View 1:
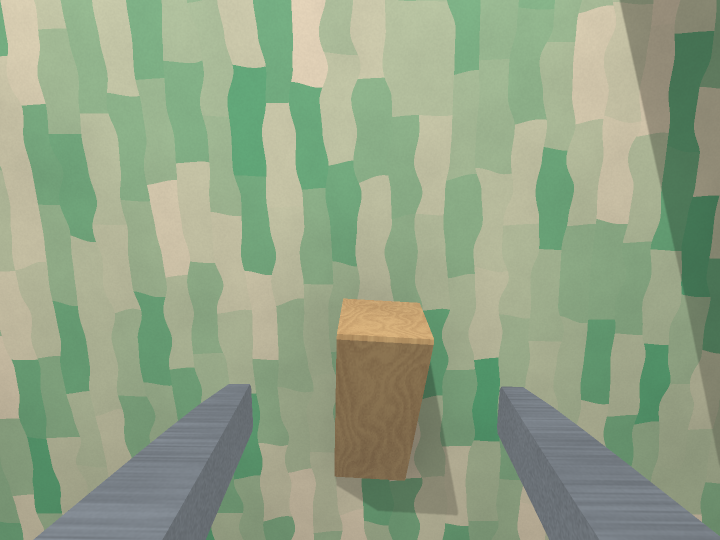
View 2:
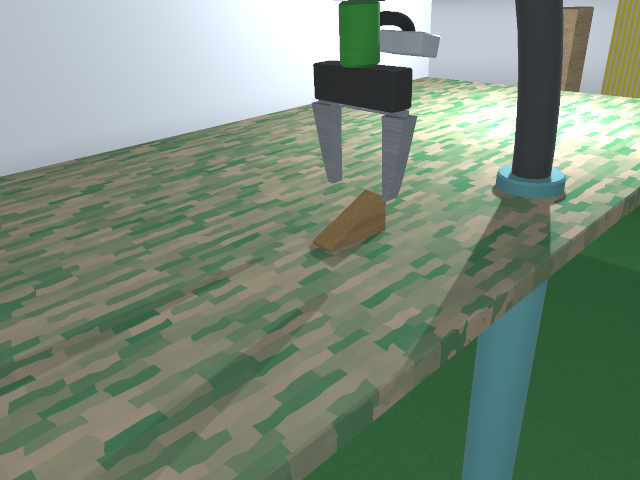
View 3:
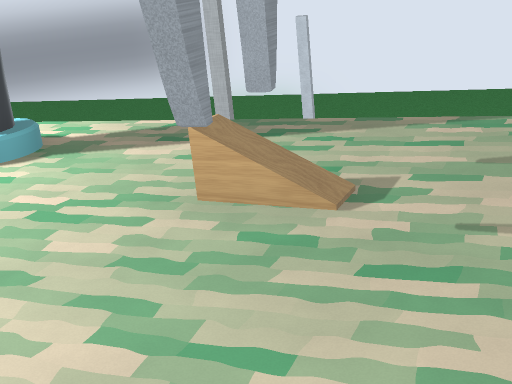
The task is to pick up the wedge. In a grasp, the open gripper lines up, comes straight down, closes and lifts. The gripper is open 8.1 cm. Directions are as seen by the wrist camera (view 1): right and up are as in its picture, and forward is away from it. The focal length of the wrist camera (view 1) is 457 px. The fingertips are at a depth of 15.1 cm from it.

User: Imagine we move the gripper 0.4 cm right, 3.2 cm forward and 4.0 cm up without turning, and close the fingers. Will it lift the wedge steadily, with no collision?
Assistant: No
